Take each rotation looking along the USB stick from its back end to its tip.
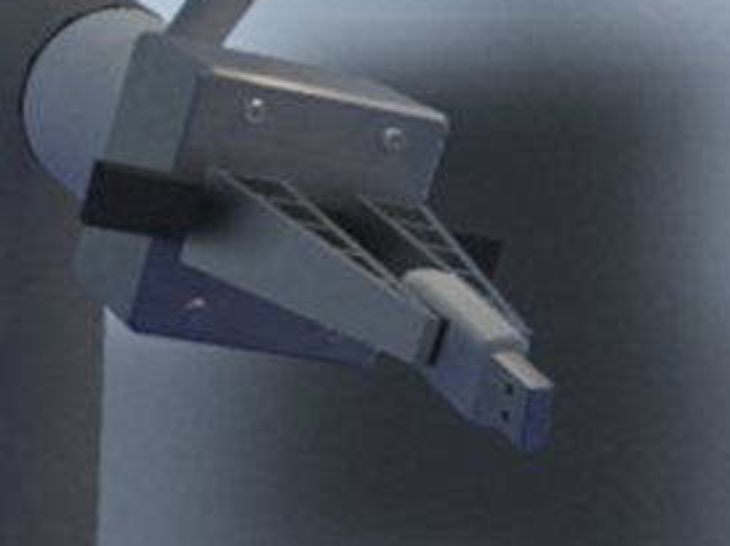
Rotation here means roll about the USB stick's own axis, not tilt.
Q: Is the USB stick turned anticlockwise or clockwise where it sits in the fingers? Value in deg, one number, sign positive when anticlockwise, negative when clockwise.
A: -16
